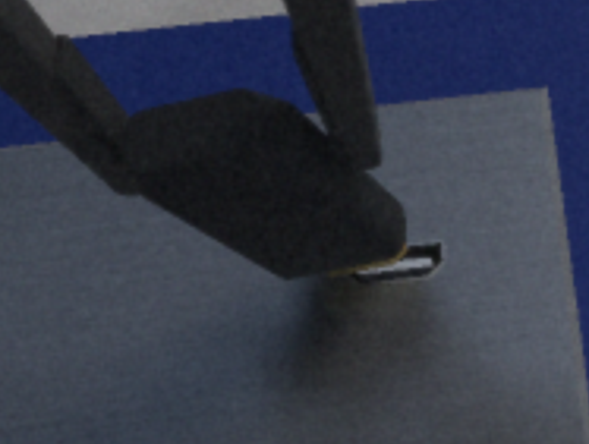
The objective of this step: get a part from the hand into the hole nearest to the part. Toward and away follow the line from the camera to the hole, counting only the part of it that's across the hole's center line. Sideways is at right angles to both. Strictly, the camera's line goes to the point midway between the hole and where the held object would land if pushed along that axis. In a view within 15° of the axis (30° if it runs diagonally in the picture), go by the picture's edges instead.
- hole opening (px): (393, 263)
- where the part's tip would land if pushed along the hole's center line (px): (367, 267)
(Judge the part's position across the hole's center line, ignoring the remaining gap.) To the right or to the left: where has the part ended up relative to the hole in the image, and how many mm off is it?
To the left, 3.8 mm
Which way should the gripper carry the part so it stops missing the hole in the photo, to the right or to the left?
It should carry it to the right.
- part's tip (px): (362, 257)
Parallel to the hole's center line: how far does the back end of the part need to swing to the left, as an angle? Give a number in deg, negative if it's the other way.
-13
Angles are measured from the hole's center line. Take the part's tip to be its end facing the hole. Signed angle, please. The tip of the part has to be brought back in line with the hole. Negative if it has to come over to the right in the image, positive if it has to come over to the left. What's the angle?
13°
